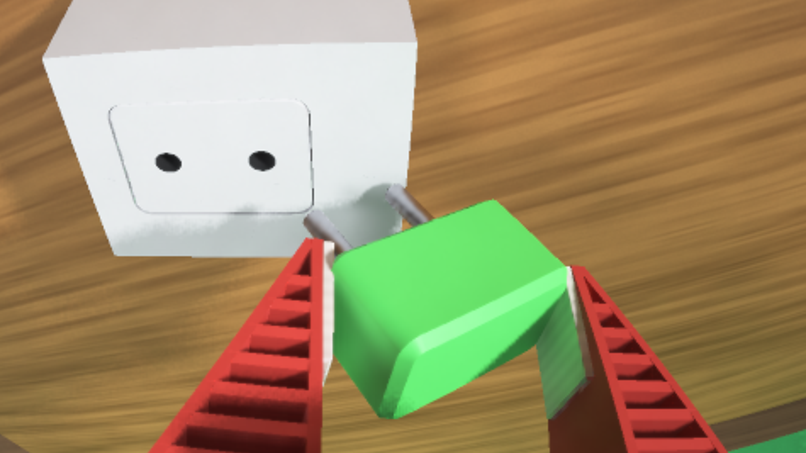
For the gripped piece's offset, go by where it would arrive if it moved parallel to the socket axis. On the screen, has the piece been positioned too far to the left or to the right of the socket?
It has been positioned too far to the right.
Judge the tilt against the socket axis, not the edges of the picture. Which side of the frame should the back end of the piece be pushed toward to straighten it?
Left
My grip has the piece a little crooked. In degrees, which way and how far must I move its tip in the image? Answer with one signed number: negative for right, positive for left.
-32°
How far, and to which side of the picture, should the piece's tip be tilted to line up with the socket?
32° to the right
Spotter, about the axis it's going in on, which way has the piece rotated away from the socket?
Clockwise
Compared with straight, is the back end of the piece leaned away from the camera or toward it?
Toward the camera
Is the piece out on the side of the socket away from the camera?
Yes
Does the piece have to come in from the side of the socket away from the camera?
Yes
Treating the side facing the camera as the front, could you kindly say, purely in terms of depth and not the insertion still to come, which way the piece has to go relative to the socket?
Toward the front
